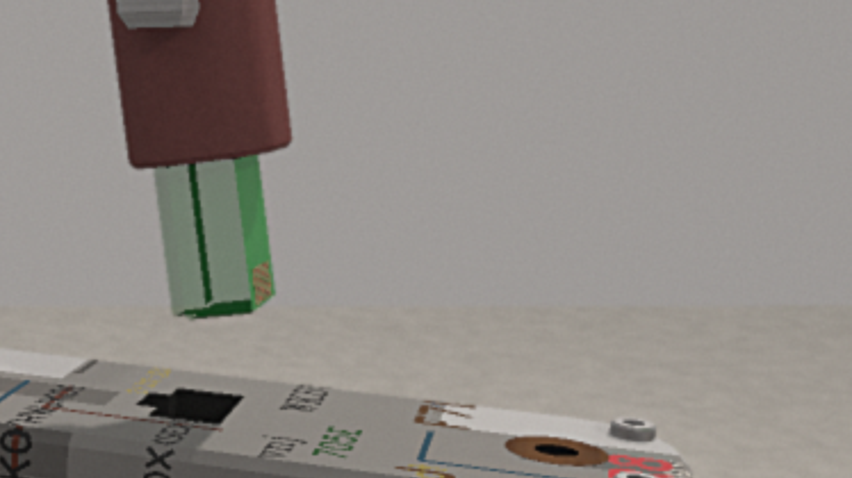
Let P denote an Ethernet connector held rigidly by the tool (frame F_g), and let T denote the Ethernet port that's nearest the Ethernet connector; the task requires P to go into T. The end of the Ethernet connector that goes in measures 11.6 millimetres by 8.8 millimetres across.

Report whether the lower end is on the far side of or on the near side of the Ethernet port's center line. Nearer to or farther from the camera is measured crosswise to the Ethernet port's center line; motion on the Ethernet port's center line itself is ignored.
Near side

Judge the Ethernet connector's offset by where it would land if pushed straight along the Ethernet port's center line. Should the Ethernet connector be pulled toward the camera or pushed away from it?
pushed

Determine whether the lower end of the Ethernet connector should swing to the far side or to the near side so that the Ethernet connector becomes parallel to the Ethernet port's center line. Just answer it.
Far side

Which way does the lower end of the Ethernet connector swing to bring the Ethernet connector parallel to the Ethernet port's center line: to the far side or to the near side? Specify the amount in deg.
Far side, 4 deg

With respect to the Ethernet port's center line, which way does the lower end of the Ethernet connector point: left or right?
Right

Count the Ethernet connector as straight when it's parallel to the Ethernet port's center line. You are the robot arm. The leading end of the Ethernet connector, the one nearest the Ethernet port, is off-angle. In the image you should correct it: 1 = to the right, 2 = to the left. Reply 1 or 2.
2
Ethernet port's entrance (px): [197, 405]
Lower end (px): [232, 308]
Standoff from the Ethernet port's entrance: 1.1 cm
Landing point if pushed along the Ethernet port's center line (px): [224, 415]
